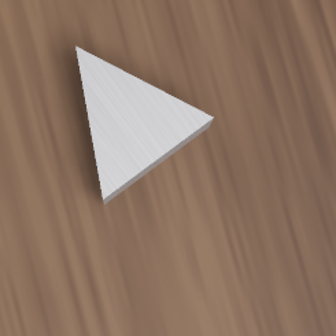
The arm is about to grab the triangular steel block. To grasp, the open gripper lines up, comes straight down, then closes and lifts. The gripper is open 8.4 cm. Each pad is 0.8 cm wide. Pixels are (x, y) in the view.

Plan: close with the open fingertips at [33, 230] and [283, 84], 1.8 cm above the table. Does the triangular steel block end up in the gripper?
Yes.
